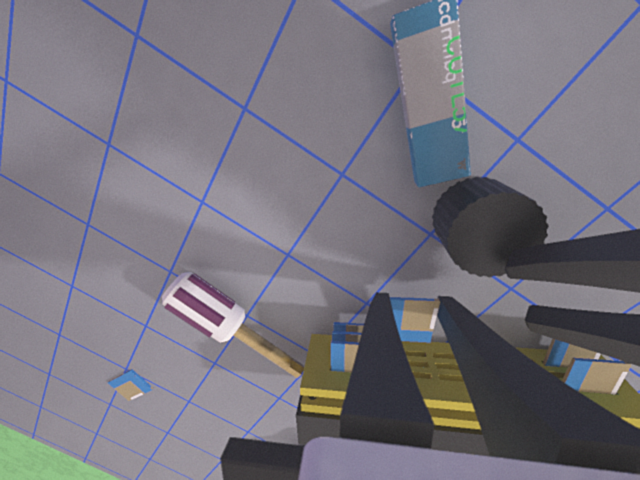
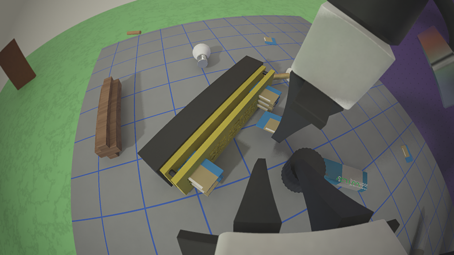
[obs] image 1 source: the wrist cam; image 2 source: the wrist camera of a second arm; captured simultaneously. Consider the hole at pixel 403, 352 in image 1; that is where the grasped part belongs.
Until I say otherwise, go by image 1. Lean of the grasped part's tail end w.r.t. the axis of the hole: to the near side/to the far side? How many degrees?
Near side, 10°
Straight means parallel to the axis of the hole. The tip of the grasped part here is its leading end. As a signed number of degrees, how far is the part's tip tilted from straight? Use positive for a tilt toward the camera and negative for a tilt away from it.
-10°
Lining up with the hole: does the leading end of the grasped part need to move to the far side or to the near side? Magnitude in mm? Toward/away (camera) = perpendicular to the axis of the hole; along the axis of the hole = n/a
Far side, 4 mm
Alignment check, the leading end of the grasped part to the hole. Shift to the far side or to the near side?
Far side
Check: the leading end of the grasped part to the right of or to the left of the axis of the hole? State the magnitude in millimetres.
Right, 1 mm
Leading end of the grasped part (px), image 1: (407, 339)
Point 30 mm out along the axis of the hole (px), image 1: (408, 311)
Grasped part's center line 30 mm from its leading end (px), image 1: (413, 301)
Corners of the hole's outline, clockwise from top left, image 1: (381, 349), (425, 352), (426, 356), (381, 353)
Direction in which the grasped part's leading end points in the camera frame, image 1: [0.07, 0.82, 0.56]
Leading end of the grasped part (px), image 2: (260, 118)
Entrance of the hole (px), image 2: (249, 114)
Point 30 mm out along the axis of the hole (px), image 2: (272, 127)
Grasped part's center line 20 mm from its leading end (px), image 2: (277, 124)
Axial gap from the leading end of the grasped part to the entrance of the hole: 15 mm
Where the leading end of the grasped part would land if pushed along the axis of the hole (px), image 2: (249, 112)
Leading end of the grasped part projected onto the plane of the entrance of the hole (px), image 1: (404, 359)
